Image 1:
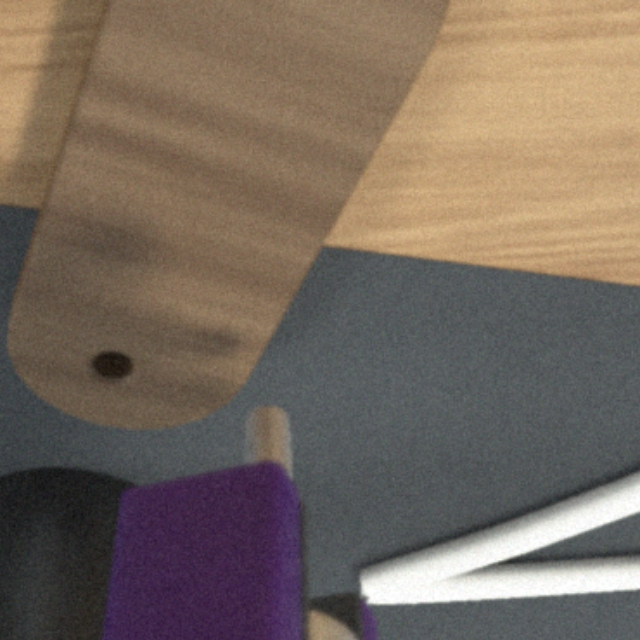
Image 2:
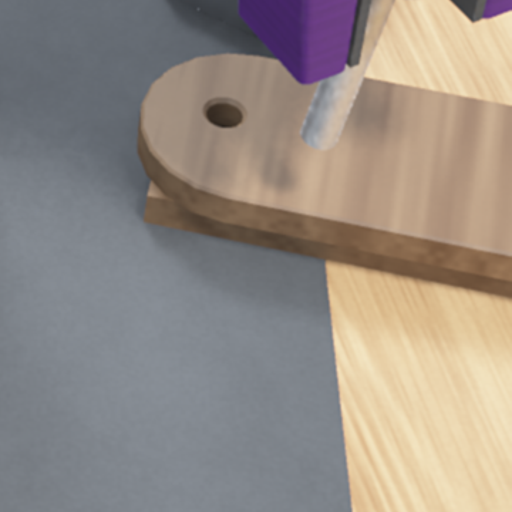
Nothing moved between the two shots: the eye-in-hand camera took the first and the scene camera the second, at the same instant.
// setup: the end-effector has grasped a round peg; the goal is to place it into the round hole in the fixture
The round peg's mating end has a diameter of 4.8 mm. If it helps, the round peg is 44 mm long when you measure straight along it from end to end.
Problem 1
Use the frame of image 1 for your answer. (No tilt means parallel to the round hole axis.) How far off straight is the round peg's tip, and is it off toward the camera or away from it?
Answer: 7°, away from the camera

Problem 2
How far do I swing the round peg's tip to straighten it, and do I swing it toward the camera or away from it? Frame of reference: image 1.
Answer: 7°, toward the camera

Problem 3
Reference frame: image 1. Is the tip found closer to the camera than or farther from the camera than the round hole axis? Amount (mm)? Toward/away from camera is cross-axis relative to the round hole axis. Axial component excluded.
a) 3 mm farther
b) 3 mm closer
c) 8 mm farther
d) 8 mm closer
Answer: d

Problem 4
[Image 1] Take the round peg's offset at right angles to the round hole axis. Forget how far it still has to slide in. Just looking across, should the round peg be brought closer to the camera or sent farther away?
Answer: farther away

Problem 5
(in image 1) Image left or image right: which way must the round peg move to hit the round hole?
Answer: Image left

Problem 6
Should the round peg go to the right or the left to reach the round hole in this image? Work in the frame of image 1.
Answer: The left
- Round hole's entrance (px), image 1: [112, 368]
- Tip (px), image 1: [267, 422]
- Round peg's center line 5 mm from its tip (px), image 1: [268, 455]
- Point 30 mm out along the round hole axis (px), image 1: [89, 584]
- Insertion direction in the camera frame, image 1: [0.01, -0.80, 0.60]
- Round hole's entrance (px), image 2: [225, 112]
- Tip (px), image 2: [318, 136]
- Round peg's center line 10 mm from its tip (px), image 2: [341, 80]
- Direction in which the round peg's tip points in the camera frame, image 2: [-0.16, 0.69, 0.70]
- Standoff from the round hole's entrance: 13 mm
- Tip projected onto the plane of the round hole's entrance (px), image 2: [302, 207]
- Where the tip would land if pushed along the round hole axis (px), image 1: [268, 332]
